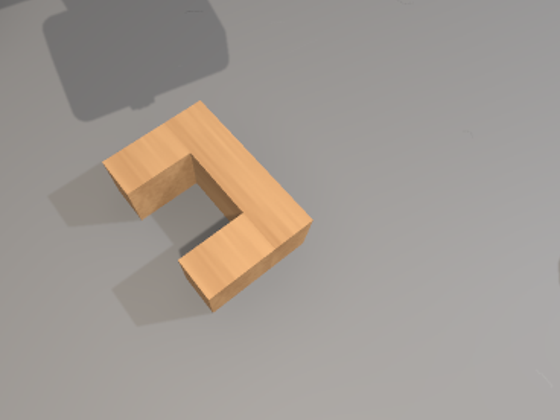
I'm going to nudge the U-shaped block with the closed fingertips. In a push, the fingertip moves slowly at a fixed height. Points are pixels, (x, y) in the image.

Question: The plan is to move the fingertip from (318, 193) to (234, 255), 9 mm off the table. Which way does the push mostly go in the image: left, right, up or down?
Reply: left

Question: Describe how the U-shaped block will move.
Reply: It slides, and turns clockwise by about 40° (seen from above).
